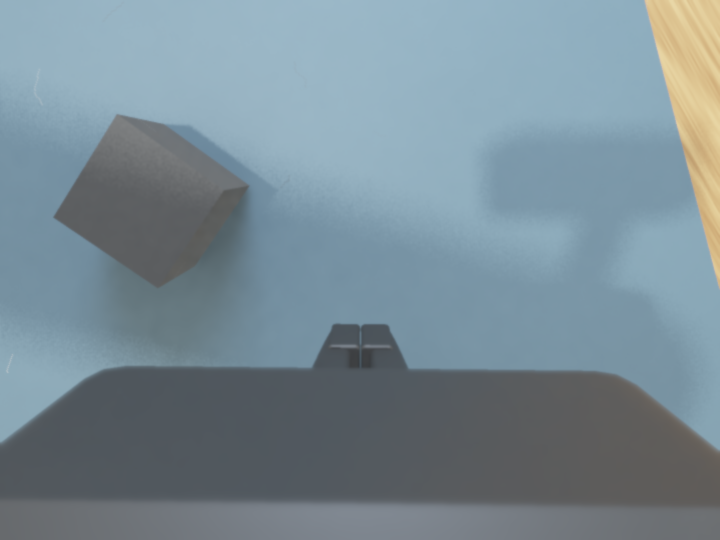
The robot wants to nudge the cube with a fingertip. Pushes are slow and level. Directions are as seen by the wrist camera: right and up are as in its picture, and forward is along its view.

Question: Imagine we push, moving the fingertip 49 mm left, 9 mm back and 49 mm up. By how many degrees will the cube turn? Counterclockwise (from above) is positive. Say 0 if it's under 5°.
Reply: 31

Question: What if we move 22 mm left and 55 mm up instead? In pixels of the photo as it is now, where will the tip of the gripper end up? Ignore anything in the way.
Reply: (291, 177)

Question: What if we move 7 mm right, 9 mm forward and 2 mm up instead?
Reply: (379, 337)

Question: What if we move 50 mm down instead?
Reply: (360, 504)

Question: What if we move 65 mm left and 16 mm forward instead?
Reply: (175, 342)
